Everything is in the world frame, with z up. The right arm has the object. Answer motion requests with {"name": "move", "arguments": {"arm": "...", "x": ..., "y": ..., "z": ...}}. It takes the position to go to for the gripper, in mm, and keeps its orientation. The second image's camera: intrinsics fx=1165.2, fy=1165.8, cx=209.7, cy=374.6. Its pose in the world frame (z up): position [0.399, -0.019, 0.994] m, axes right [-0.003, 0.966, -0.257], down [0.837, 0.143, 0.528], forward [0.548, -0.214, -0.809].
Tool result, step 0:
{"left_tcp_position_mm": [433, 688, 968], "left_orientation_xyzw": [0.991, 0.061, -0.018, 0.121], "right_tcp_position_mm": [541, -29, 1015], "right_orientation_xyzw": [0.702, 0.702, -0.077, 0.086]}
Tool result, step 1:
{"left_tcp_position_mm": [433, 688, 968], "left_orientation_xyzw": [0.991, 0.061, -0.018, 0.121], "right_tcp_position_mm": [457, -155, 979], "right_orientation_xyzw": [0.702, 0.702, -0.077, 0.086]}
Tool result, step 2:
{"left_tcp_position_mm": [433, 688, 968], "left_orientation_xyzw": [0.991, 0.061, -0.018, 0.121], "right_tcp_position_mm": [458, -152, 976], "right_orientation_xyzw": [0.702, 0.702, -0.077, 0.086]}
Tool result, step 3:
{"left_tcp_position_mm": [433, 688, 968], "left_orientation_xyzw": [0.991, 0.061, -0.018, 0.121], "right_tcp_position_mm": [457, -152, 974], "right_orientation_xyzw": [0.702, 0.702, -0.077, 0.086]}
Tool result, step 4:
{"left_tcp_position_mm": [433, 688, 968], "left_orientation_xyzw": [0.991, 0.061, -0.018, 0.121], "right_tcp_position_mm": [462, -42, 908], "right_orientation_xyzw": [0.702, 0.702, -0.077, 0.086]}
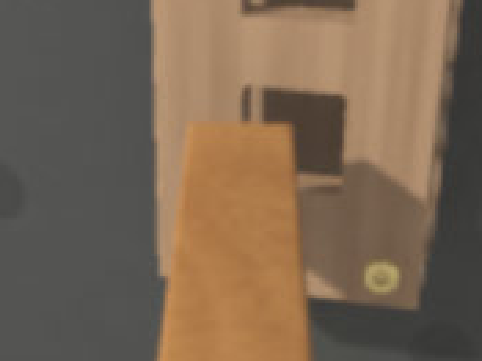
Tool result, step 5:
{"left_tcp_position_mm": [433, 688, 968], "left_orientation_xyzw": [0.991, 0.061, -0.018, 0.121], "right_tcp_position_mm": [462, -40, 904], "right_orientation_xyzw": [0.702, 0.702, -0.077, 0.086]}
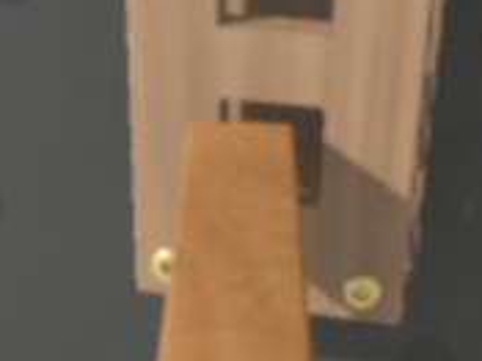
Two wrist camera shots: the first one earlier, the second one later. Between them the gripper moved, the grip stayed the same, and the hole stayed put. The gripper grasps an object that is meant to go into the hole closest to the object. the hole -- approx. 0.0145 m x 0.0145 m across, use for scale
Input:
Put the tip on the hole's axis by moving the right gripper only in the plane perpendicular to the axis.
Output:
{"name": "move", "arguments": {"arm": "right", "x": 461, "y": -37, "z": 904}}

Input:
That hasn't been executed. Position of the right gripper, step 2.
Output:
[458, -152, 976]

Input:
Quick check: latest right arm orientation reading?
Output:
[0.702, 0.702, -0.077, 0.086]

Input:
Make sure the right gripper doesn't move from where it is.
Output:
{"name": "move", "arguments": {"arm": "right", "x": 462, "y": -40, "z": 904}}
